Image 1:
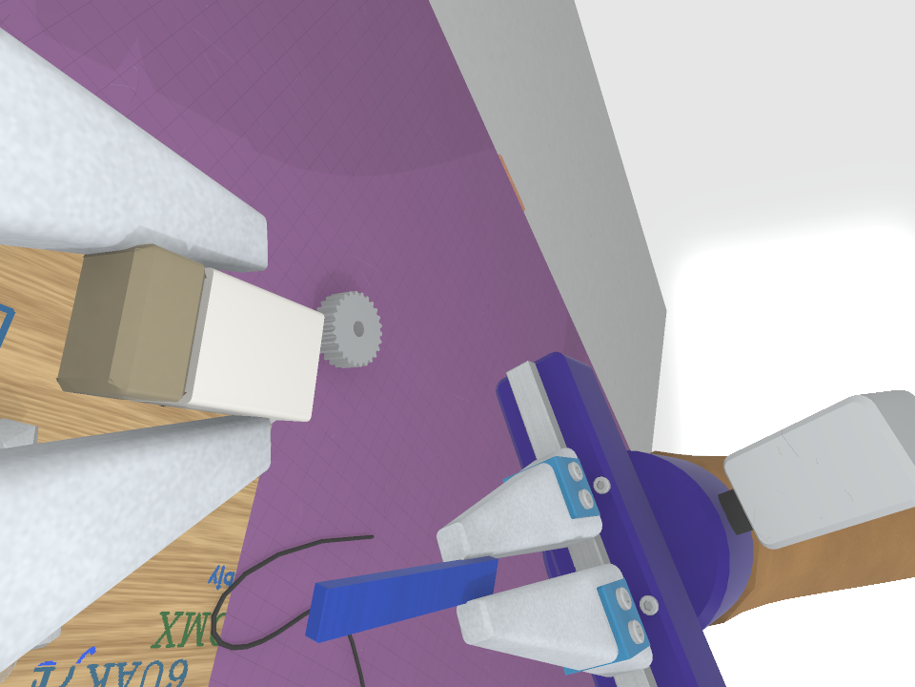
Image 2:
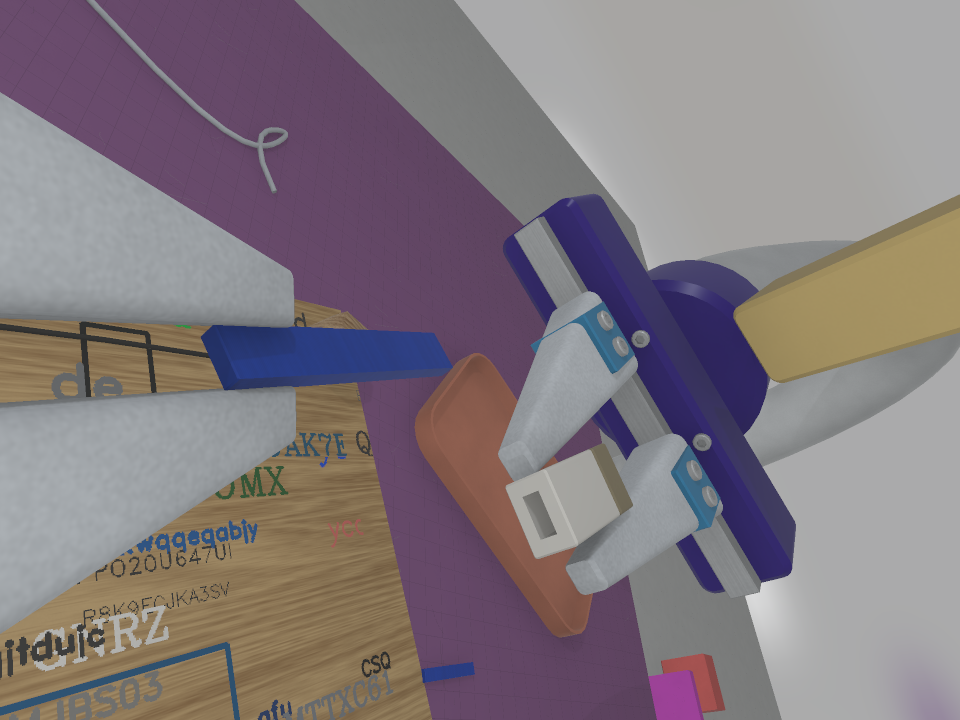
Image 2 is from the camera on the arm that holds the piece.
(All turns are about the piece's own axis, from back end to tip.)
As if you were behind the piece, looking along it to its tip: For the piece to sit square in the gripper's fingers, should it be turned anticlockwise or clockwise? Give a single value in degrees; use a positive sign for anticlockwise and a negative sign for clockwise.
-31.7

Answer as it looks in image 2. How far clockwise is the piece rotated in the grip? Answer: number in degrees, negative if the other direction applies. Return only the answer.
-31.7

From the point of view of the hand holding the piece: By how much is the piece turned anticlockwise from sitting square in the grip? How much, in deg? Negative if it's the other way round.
31.7

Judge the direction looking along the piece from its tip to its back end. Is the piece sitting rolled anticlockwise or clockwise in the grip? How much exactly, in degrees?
31.7° clockwise
